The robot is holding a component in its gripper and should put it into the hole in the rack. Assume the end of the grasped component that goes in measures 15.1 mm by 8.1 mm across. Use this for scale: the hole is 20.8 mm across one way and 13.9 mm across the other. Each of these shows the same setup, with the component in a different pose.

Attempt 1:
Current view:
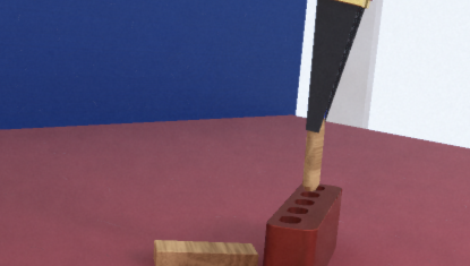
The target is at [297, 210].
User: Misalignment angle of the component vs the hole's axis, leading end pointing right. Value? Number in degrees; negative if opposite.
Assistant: 1
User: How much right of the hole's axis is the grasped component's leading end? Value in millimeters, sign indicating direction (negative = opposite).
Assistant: 7.0
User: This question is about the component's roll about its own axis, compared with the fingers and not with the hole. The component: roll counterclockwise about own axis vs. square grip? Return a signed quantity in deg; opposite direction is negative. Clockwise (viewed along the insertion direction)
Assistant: -21
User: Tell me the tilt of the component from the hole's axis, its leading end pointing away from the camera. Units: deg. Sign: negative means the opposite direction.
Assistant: 5
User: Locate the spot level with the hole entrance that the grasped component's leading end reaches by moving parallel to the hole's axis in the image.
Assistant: [308, 210]

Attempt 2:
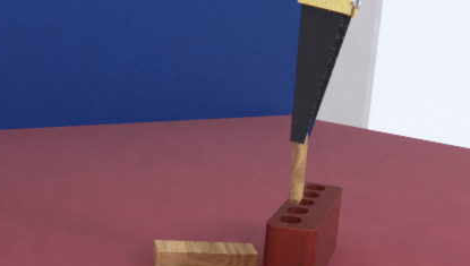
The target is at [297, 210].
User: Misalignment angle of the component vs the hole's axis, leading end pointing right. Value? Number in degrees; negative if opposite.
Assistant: 1
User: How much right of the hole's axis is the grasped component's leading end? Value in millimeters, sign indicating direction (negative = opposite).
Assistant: -2.2
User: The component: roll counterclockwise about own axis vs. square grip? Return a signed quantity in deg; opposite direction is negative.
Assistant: 0
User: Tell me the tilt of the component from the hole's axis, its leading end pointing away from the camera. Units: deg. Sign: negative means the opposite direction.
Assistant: 3
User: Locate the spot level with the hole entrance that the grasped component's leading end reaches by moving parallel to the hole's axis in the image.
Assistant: [294, 214]

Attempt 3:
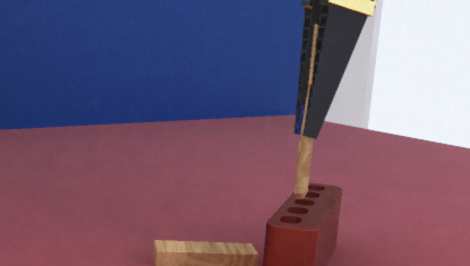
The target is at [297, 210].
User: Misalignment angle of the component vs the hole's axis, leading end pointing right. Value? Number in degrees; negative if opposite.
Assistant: 0
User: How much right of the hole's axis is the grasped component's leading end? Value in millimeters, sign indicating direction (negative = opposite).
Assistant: 0.8
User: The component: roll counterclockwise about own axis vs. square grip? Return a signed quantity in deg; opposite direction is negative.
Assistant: -27
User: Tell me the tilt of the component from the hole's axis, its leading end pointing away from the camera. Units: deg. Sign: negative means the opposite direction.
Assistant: 0
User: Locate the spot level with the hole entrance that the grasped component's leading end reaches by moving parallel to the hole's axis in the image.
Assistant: [299, 210]

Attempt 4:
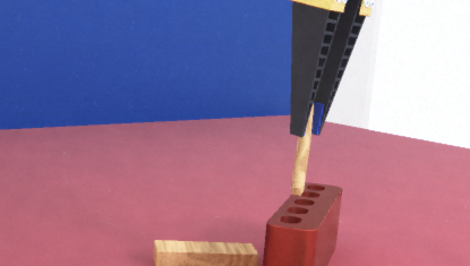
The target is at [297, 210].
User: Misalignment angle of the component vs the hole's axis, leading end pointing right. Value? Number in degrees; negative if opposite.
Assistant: -2
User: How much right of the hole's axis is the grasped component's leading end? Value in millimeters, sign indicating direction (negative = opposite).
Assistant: -2.0
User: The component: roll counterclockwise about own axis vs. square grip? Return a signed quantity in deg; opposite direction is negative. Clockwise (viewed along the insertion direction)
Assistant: 25
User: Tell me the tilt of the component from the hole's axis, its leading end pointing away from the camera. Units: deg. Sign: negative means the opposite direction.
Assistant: -19
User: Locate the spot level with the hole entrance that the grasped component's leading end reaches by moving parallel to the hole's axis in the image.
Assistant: [294, 213]
